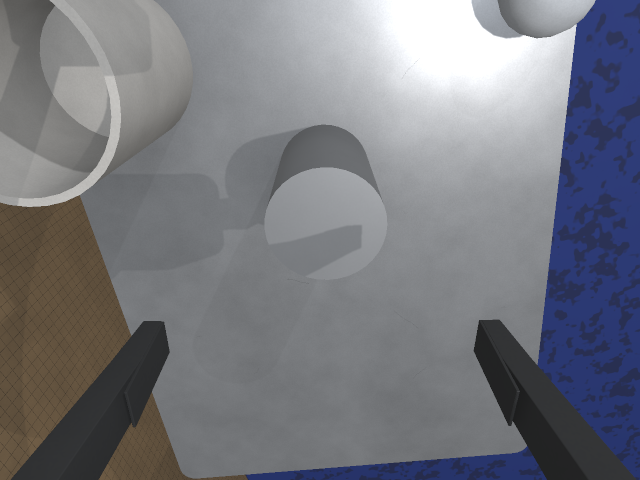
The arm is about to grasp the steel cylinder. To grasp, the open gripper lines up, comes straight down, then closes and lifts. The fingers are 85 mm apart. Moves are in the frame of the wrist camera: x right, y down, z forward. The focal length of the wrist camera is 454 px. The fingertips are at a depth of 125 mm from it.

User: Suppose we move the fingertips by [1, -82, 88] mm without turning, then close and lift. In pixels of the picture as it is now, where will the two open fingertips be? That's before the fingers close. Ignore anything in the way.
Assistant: [232, 121] and [414, 120]

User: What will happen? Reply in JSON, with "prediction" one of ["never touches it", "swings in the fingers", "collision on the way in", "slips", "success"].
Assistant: {"prediction": "never touches it"}

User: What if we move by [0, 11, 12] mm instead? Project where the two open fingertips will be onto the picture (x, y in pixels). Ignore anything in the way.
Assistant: [180, 365] and [462, 364]

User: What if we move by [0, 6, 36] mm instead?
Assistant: [201, 331] and [440, 330]

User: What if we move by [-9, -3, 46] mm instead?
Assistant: [184, 302] and [410, 301]

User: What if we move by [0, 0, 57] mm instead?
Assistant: [215, 306] and [427, 305]

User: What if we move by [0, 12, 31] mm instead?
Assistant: [197, 351] and [445, 351]

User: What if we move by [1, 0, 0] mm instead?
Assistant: [170, 336] and [479, 335]

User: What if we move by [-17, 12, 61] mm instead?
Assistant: [176, 334] and [383, 334]

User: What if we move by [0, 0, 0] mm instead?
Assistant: [164, 337] and [474, 336]
